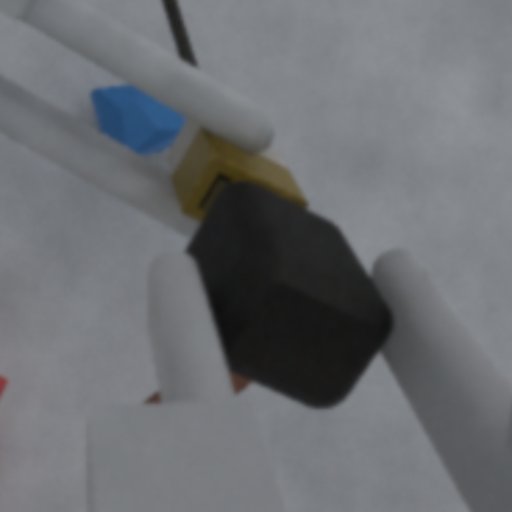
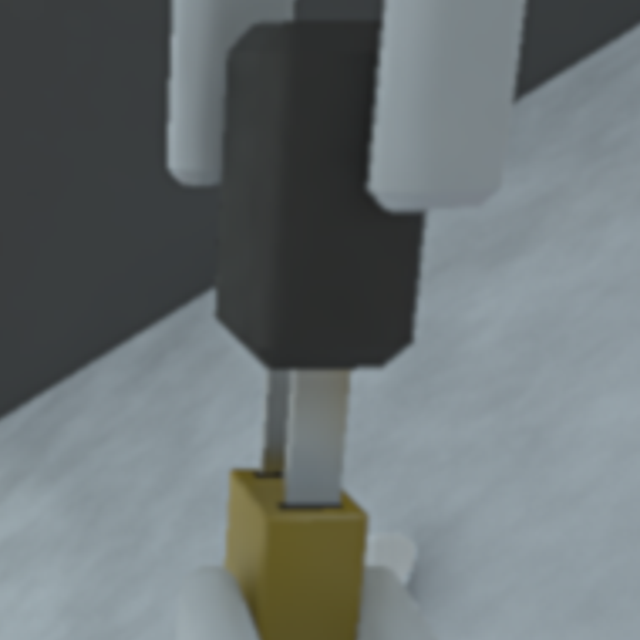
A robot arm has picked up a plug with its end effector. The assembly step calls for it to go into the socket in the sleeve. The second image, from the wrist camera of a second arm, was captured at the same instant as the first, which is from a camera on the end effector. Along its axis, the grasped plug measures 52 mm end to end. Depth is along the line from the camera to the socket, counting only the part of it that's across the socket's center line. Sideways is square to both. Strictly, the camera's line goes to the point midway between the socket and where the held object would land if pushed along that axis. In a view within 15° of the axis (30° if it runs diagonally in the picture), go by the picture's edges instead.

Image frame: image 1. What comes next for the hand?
It's lined up and straight, so guide it straight in.
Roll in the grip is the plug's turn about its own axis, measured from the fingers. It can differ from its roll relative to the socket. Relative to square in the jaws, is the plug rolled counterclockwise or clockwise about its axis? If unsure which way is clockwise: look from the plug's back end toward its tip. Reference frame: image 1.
clockwise
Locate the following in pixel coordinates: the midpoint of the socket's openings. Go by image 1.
(245, 208)
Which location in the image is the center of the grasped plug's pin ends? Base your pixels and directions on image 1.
(244, 209)
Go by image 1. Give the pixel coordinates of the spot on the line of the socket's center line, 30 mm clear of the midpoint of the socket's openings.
(276, 278)
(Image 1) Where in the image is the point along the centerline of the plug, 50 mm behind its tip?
(301, 338)
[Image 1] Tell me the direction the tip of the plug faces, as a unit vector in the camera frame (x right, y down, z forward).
[-0.05, -0.40, 0.91]
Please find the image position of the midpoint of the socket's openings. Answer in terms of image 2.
(296, 490)
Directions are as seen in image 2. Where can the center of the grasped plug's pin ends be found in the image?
(298, 488)
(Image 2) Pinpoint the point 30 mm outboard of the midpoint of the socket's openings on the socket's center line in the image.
(316, 233)
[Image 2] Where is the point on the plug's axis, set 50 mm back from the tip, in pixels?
(330, 39)
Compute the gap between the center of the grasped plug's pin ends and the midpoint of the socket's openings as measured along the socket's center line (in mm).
0.2 mm
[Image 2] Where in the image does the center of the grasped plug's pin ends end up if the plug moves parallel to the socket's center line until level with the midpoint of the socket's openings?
(297, 490)
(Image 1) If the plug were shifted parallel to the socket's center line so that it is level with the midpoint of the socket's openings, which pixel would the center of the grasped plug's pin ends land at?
(244, 208)
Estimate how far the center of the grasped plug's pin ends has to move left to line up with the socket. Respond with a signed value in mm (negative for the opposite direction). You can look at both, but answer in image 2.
0.2
